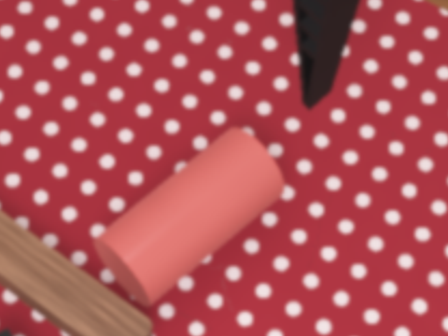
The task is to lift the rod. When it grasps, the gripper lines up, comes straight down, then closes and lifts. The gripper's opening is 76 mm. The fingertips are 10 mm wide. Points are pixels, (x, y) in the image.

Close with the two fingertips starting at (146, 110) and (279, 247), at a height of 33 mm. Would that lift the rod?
No
